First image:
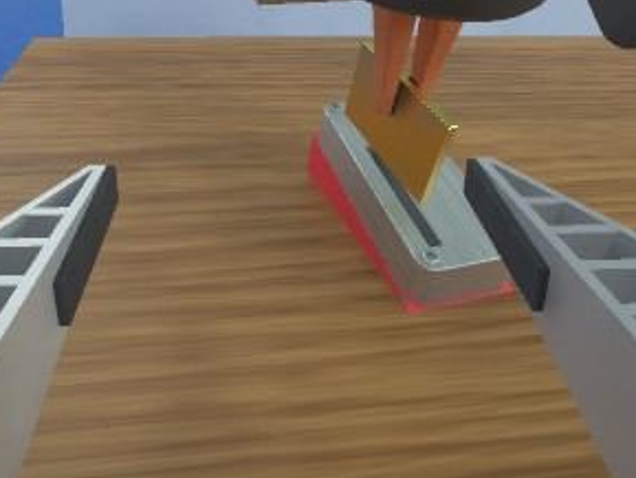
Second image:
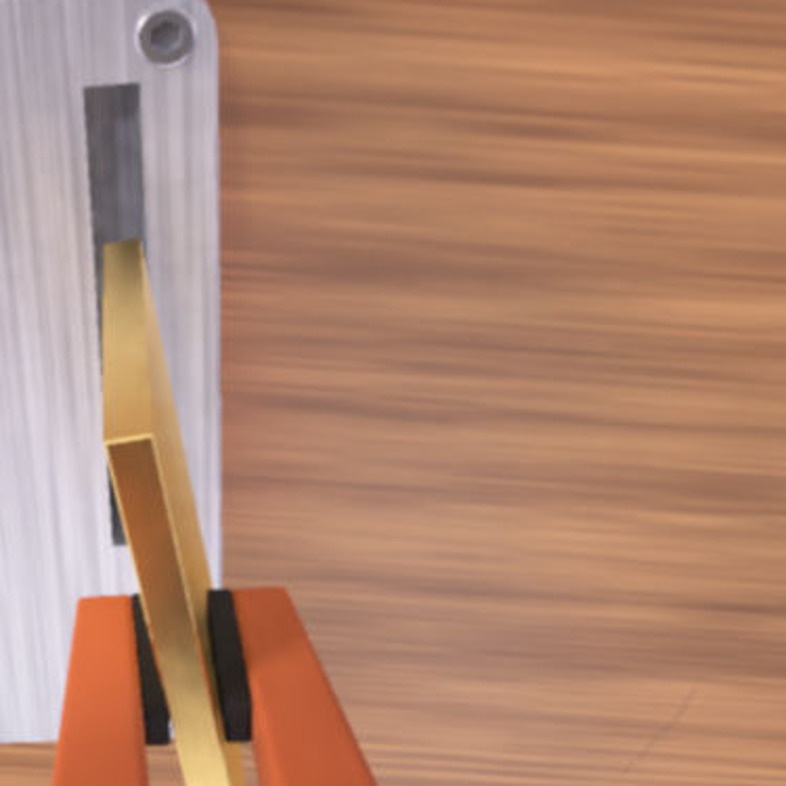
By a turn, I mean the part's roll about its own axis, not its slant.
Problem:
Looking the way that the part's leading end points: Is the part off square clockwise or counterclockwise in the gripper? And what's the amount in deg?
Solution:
8.4 degrees counterclockwise
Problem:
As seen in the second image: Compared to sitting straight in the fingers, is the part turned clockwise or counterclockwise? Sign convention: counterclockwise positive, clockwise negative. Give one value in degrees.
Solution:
8.4
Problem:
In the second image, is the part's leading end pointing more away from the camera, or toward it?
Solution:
away
